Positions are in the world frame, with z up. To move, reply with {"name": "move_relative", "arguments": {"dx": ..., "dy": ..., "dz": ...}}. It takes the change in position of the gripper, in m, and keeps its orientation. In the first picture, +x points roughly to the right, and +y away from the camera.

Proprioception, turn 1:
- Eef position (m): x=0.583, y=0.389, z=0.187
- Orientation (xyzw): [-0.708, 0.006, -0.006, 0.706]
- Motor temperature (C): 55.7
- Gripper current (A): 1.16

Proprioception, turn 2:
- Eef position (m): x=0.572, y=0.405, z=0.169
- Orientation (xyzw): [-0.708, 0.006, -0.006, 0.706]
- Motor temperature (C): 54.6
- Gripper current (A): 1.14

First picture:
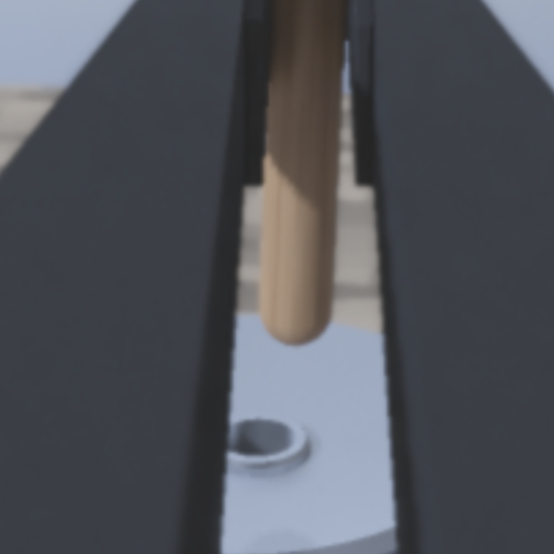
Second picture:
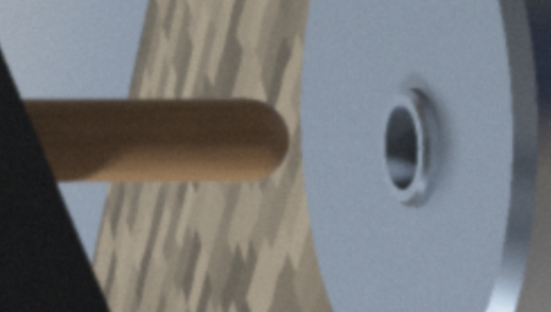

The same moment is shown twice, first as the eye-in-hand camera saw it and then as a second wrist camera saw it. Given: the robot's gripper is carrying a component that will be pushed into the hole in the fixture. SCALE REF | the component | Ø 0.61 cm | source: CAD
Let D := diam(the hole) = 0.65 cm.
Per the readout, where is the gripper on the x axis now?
0.572
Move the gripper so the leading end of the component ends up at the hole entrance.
{"name": "move_relative", "arguments": {"dx": -0.003, "dy": 0.003, "dz": -0.010}}
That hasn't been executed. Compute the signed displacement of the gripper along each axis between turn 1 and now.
x=-0.011, y=0.016, z=-0.018
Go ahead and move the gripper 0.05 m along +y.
{"name": "move_relative", "arguments": {"dx": 0.000, "dy": 0.050, "dz": 0.000}}
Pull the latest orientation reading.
[-0.708, 0.006, -0.006, 0.706]
